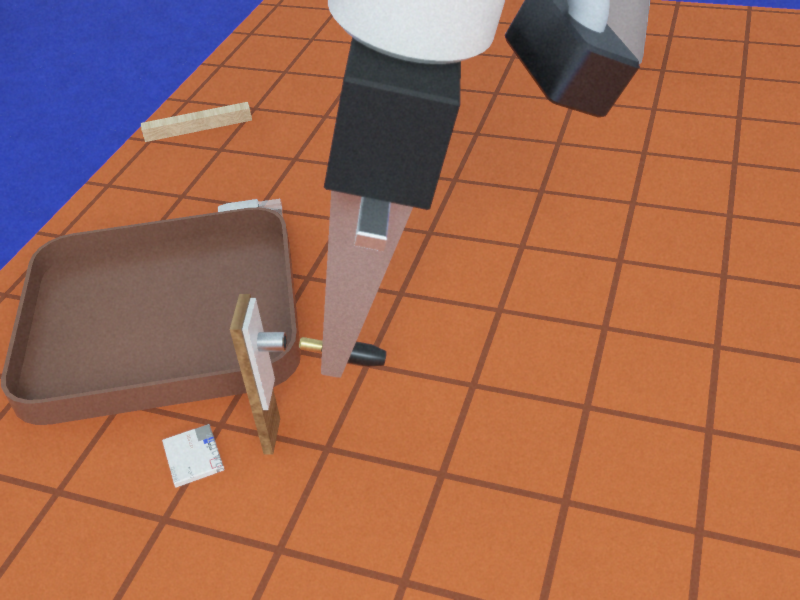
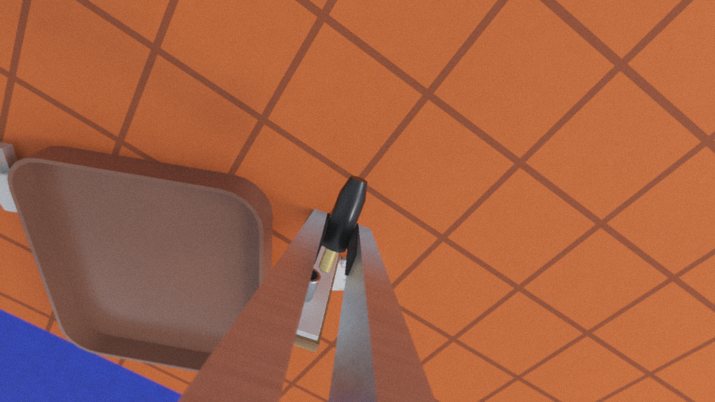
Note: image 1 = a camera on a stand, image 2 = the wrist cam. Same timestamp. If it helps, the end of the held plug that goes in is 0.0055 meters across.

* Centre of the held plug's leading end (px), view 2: x=324, y=270
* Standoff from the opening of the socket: 8 mm
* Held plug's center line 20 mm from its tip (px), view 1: x=342, y=350
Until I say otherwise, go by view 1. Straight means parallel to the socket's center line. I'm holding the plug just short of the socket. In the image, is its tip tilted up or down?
Up
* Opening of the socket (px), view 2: x=310, y=274
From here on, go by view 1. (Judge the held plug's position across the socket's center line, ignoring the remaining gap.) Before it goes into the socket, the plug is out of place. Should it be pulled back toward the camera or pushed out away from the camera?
Pushed out
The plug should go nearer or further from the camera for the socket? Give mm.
Further, 6 mm.
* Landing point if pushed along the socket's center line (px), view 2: x=318, y=283
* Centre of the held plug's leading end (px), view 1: x=299, y=342
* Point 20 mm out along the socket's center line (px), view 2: x=324, y=238
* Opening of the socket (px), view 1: x=284, y=341
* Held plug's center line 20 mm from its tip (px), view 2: x=341, y=225
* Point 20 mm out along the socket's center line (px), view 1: x=327, y=341
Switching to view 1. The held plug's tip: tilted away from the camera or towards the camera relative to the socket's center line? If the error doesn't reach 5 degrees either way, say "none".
Towards
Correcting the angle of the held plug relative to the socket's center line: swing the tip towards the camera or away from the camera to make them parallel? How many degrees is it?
11.1 degrees away
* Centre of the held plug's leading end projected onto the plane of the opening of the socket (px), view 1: x=282, y=342
